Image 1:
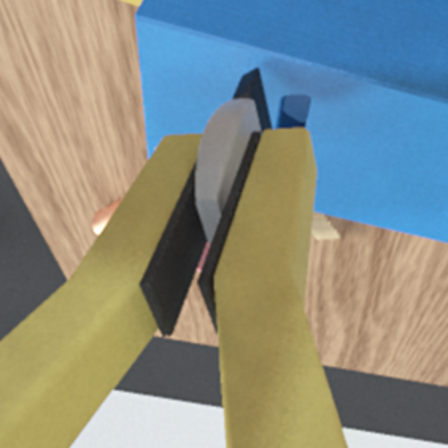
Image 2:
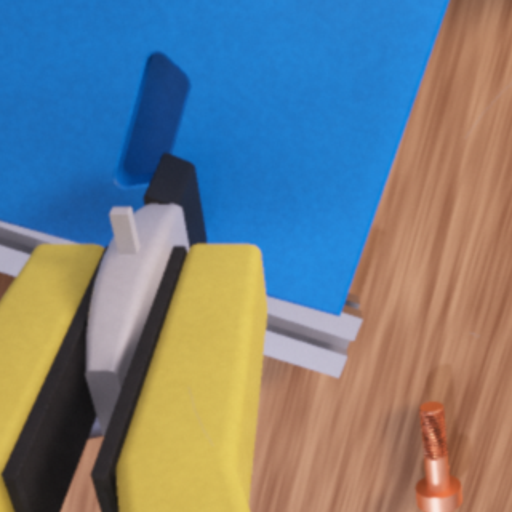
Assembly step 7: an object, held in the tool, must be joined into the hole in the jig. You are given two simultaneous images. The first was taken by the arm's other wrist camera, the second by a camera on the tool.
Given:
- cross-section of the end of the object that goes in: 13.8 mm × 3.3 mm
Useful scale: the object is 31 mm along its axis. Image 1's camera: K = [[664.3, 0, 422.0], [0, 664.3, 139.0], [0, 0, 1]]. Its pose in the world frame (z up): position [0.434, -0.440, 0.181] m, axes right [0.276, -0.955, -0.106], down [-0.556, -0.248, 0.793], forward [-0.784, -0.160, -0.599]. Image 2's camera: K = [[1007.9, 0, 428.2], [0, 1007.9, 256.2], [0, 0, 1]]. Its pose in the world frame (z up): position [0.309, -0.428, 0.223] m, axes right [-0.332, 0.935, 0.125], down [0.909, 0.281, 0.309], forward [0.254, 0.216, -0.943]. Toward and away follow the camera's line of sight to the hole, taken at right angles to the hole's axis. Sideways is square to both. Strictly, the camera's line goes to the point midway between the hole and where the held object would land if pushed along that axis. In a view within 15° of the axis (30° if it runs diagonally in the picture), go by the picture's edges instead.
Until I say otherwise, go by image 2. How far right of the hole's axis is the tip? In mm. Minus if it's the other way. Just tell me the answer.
3.5
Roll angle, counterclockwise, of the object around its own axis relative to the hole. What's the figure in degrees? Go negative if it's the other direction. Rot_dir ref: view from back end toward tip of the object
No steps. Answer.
20.5
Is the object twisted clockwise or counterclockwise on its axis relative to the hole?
counterclockwise
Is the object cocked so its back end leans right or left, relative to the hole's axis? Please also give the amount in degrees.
left, 8.2°
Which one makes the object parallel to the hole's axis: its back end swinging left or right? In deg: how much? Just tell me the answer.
right, 8.2°
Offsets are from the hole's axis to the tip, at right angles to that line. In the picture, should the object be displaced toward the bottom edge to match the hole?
No
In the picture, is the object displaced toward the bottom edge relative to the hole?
Yes
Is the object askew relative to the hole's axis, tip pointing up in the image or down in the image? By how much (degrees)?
up, 18.9°
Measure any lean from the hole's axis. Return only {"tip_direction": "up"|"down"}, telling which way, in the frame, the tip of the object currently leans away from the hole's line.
{"tip_direction": "up"}
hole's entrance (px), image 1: [292, 120]
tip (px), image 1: [257, 102]
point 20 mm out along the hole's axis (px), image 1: [265, 215]
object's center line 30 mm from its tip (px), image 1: [215, 218]
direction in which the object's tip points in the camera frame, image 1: [-0.02, -0.55, 0.83]
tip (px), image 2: [187, 203]
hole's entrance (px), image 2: [153, 125]
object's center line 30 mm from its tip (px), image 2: [113, 395]
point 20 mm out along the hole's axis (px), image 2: [124, 165]
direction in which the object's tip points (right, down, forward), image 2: [0.02, -0.60, 0.80]
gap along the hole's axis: 3.1 mm
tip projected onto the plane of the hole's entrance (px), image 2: [190, 196]
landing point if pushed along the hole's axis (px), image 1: [262, 88]
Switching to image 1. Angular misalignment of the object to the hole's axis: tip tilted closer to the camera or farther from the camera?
farther
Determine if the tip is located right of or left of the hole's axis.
left
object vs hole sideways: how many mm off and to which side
6.5 mm, left
